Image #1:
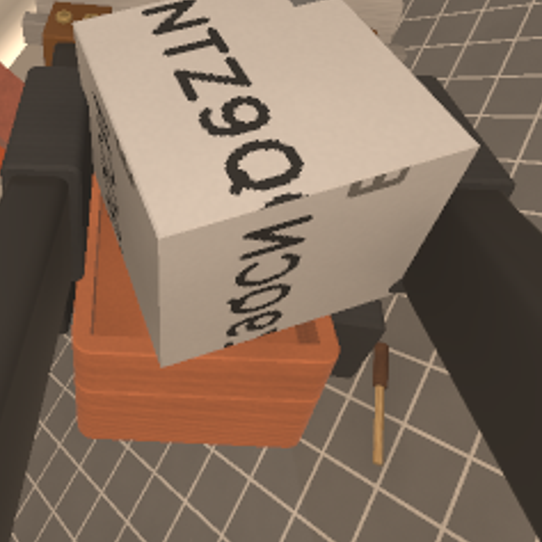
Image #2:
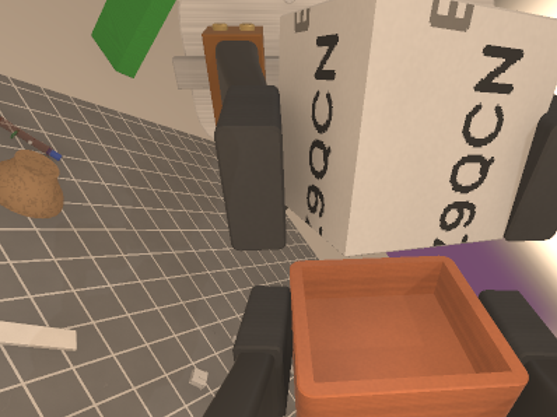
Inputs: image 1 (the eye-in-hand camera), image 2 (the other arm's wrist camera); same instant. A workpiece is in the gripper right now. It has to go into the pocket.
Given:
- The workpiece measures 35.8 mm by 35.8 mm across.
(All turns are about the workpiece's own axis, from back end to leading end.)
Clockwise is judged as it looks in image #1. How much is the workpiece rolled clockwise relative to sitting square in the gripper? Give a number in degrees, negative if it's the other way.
-18
